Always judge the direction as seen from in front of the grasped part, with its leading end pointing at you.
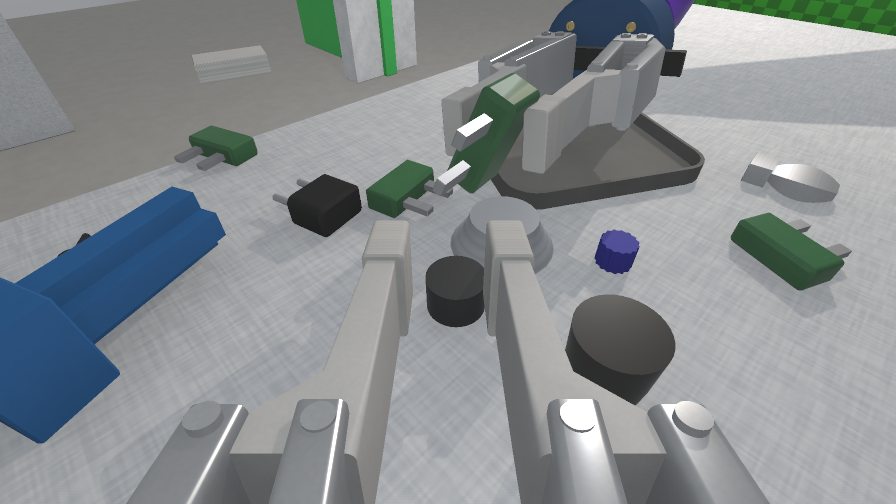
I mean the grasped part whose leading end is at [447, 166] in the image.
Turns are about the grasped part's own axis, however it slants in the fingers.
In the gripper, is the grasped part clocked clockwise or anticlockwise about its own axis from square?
clockwise
